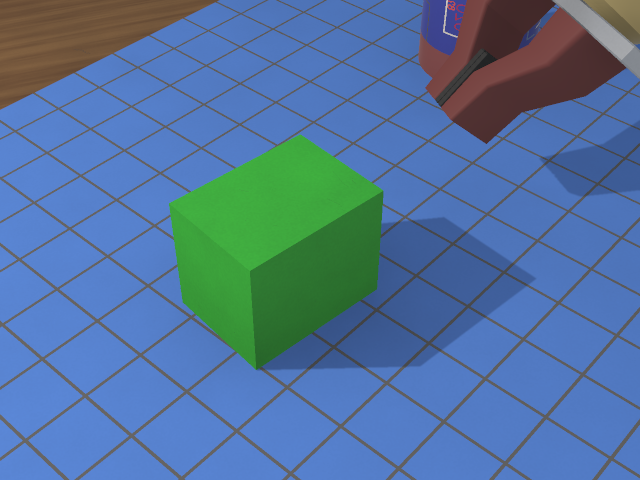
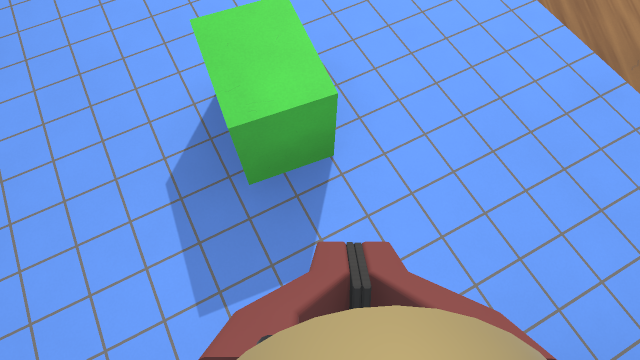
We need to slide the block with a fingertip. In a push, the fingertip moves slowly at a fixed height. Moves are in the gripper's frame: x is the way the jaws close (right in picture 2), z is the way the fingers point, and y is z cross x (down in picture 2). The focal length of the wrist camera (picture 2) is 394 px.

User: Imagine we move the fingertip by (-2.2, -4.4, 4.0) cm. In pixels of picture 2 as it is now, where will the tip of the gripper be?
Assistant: (287, 110)

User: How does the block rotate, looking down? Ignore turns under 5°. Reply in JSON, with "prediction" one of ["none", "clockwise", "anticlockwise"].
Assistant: {"prediction": "none"}
